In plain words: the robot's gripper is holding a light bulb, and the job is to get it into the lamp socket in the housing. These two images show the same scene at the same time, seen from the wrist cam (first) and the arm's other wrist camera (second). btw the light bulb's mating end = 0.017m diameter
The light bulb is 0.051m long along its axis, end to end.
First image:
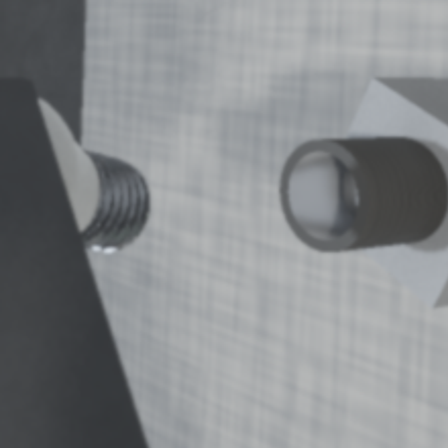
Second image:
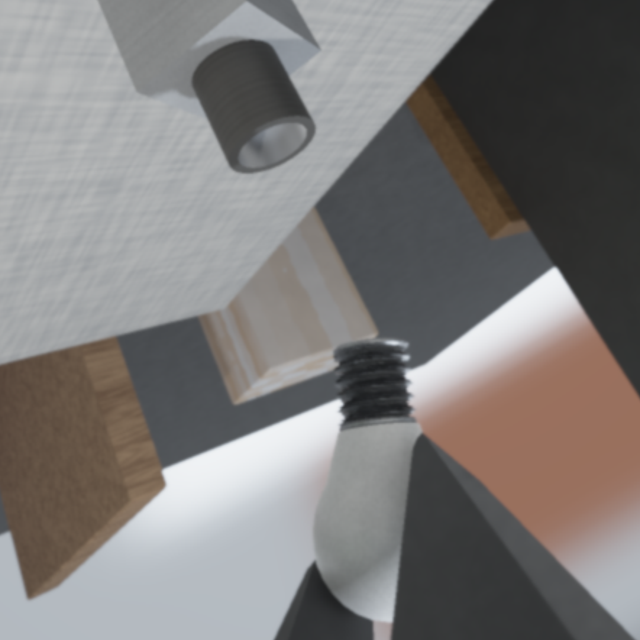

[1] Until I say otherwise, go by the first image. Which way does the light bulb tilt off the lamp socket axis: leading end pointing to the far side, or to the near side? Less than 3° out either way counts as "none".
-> Far side
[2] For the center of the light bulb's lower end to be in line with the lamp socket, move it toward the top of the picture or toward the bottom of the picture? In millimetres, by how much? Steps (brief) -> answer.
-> Leading end at (113, 205), lamp socket at (322, 195)
Gap along the axis ≈ 54.1 mm
Pushed straight in, it lands at (321, 190)
Its miss has a component of 5.7 px toward the top of the picture
Scale that way ≈ 4.88 px/mm
Offset = 5.7 / 4.88 = 1.2 mm
Answer: 1.2 mm down
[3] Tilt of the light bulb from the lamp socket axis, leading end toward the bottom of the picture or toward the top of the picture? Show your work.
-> Leading end at (113, 205)
10 mm back along its center line: (81, 197)
If it were straight, that would be at (68, 208)
The difference has a component of 9.4 px toward the top of the picture
At about 5.74 px/mm, that's 9.4 / 5.74 = 1.6 mm
Its tail end leans asin(1.6 / 10) = 9° that way, so its leading end points toward the bottom of the picture
Answer: Down
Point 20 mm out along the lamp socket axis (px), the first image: (251, 201)
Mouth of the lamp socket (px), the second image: (273, 145)
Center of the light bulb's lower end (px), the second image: (370, 345)
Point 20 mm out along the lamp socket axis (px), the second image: (306, 213)
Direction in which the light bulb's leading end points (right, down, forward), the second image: [-0.11, -0.89, 0.45]
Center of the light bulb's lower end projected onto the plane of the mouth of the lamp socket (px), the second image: (271, 148)
